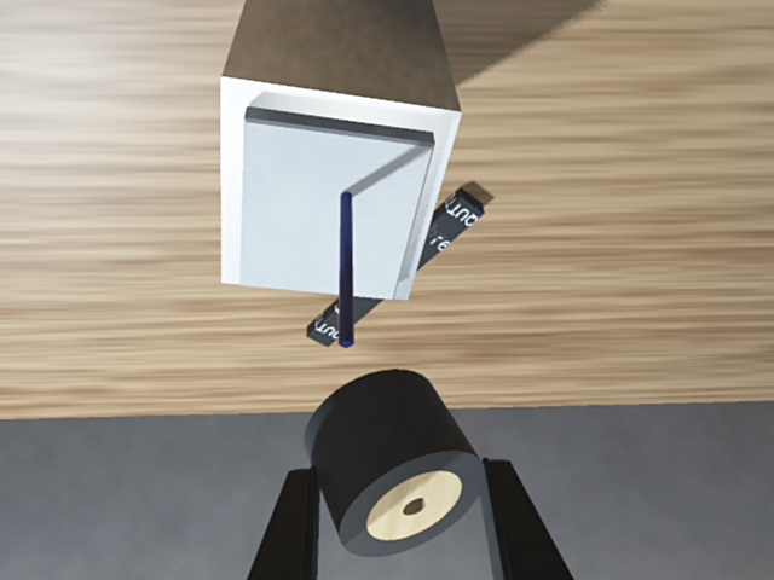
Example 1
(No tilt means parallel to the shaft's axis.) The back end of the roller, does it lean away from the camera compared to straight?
No
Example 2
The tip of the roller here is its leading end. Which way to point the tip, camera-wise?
Toward the camera.
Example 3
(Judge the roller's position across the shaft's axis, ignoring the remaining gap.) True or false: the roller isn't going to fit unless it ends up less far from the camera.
True
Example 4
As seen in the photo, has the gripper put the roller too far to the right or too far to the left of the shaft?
It has put it too far to the right.
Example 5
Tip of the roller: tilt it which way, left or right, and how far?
20.2° to the right
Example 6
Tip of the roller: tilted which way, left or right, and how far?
20.2° to the left
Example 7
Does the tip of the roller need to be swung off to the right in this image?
Yes.
